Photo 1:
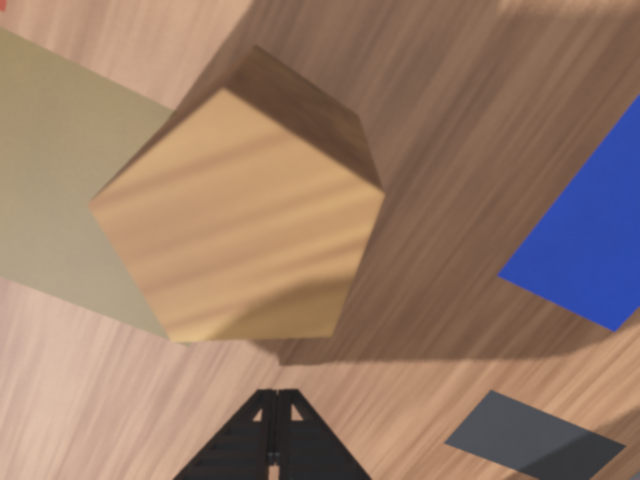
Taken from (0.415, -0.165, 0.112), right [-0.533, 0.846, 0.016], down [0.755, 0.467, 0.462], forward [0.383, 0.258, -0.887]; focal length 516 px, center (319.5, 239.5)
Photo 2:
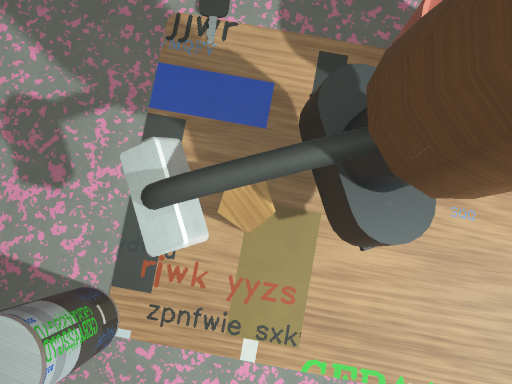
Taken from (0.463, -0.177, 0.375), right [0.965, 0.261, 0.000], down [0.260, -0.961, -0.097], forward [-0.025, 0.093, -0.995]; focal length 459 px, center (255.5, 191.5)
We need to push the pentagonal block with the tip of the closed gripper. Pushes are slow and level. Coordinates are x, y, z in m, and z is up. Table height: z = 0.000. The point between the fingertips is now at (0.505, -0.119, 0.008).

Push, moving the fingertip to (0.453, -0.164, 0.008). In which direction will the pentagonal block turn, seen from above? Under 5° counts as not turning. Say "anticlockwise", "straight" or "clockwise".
clockwise
